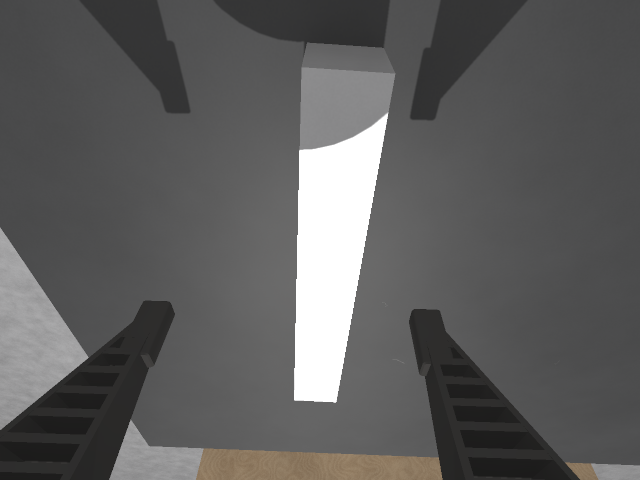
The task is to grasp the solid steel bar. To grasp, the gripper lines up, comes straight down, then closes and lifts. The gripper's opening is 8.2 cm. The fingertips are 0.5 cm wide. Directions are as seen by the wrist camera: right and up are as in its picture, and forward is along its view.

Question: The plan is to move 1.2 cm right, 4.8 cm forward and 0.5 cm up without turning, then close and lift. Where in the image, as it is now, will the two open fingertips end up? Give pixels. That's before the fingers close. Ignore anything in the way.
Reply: [239, 278] and [410, 283]

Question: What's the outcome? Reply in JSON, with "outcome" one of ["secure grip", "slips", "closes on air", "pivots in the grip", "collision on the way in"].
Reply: {"outcome": "secure grip"}

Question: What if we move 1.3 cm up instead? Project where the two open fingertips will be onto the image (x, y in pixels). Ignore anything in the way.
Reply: [173, 270] and [409, 277]

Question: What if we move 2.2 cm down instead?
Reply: [173, 370] and [409, 378]

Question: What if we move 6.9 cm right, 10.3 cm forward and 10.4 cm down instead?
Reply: [349, 441] and [479, 446]

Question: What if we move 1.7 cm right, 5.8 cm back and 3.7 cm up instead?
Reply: [140, 169] and [578, 182]

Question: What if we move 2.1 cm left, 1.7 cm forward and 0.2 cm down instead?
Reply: [137, 305] and [346, 311]

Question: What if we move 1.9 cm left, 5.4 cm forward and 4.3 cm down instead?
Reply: [178, 374] and [344, 379]

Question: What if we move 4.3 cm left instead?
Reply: [49, 307] and [284, 315]
